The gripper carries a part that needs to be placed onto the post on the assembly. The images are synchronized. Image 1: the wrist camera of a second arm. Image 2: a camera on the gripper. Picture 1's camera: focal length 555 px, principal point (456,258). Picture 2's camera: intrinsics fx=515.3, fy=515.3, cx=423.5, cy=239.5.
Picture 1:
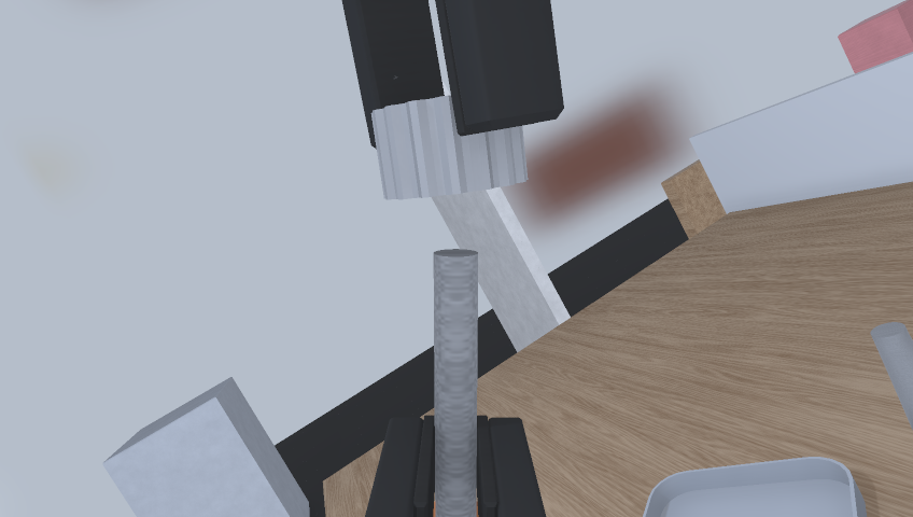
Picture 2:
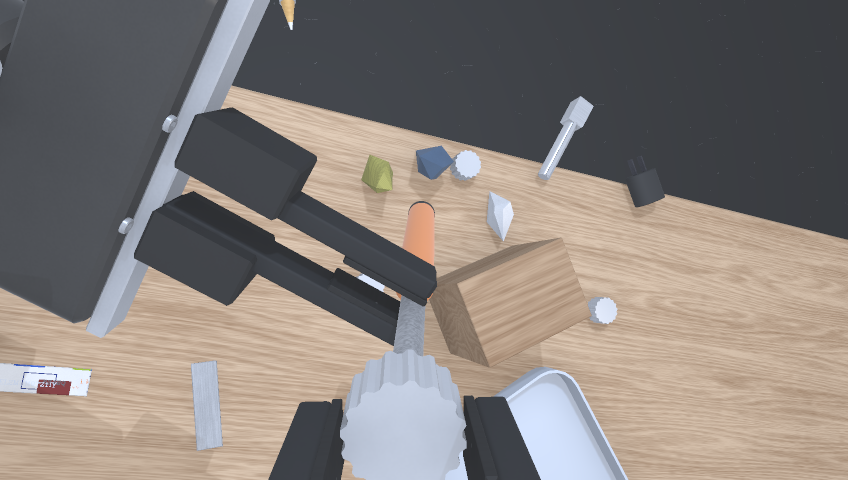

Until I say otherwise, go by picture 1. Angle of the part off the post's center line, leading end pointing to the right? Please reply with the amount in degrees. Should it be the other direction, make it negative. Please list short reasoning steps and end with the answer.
Leading end at (455,188)
10 mm back along its center line: (448,132)
If it were straight, that would be at (455,132)
The difference has a component of 7.2 px to the left
At about 5.66 px/mm, that's 7.2 / 5.66 = 1.3 mm
Its tail end leans asin(1.3 / 10) = 7° that way, so its leading end points to the right
Answer: 7
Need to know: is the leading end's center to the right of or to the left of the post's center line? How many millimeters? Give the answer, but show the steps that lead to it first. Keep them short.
Leading end at (455,188), post at (455,252)
Gap along the axis ≈ 11.7 mm
Pushed straight on, it lands at (455,252)
Its miss has a component of 0.0 px to the right
Scale that way ≈ 5.43 px/mm
Offset = 0.0 / 5.43 = 0.0 mm
Answer: 0.0 mm
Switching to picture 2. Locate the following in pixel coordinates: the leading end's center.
(403,401)
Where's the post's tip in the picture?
(406,373)
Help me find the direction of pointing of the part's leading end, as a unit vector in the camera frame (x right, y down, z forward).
[-0.04, -0.21, 0.98]
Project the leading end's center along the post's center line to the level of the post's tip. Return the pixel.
(406,373)
